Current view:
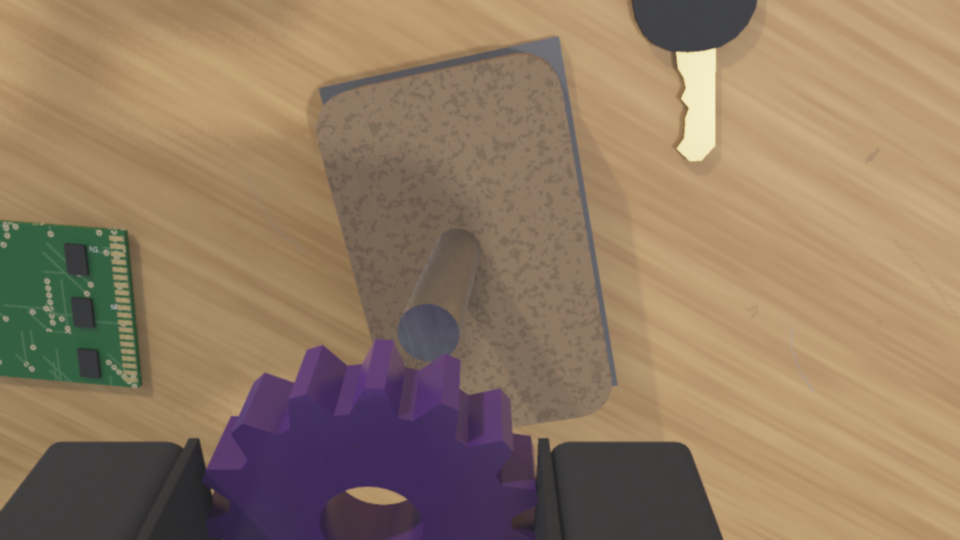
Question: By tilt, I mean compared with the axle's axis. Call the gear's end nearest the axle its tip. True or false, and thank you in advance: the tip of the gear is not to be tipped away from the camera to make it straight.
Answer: False

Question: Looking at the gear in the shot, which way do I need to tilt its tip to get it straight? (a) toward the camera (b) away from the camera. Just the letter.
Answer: b

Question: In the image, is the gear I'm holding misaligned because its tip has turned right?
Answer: No
